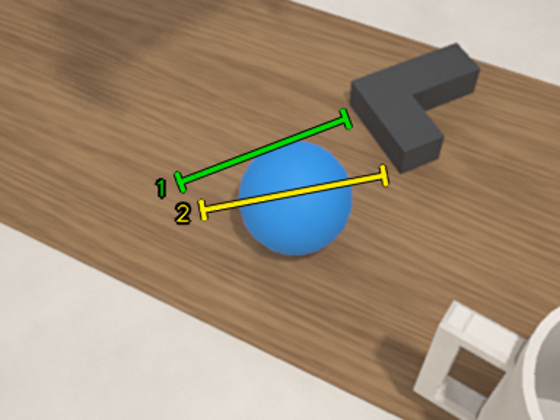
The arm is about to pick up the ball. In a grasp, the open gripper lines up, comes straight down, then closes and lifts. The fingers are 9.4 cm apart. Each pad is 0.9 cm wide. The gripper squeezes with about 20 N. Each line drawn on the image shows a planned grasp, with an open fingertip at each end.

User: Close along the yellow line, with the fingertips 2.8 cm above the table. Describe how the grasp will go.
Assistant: It's held firmly, and lifts cleanly.
